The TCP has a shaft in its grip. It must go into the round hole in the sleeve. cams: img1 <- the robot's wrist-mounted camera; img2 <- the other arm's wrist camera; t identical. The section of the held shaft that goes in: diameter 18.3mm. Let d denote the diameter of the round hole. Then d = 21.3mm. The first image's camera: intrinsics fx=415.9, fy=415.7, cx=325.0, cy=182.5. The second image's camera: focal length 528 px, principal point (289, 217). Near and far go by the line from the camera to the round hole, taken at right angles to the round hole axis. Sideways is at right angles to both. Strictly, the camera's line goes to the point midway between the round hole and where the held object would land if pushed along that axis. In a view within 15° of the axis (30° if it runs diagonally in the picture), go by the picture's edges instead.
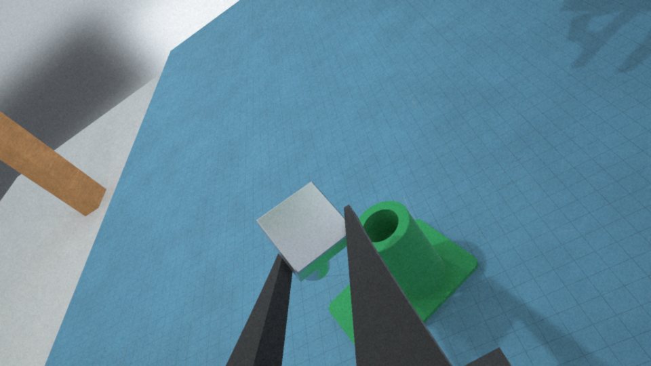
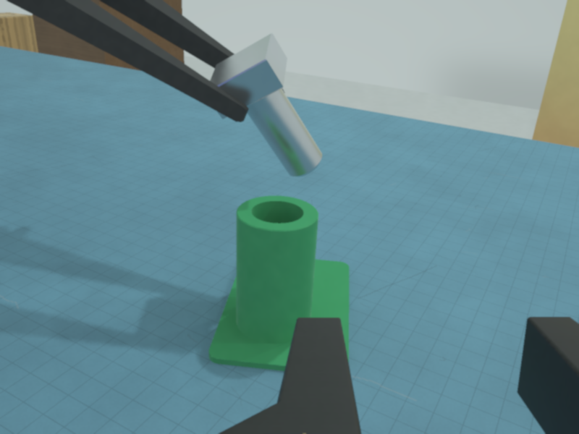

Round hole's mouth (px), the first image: (380, 225)
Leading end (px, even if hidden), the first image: (313, 265)
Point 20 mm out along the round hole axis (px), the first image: (362, 203)
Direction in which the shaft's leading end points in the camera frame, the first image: [0.03, 0.46, 0.89]
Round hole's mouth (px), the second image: (277, 211)
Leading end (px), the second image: (307, 166)
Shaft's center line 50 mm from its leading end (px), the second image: (249, 78)
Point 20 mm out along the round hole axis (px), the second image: (279, 165)
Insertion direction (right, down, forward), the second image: [-0.04, 0.90, 0.43]
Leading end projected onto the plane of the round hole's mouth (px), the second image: (306, 177)
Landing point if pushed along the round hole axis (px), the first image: (318, 270)
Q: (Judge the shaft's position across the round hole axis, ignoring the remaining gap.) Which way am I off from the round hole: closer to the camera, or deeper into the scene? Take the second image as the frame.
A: Deeper into the scene.
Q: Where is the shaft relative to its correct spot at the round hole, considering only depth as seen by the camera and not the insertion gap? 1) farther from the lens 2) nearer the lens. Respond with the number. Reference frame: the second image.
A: 1
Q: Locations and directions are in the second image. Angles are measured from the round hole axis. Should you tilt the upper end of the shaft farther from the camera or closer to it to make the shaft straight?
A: farther
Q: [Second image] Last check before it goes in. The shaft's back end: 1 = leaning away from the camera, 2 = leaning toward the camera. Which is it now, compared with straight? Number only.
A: 2
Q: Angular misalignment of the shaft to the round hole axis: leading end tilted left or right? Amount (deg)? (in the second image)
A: Right, 32°
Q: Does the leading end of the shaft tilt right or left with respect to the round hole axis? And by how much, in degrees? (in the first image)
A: Left, 14°
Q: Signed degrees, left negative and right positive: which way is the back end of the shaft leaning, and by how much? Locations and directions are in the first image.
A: +14°
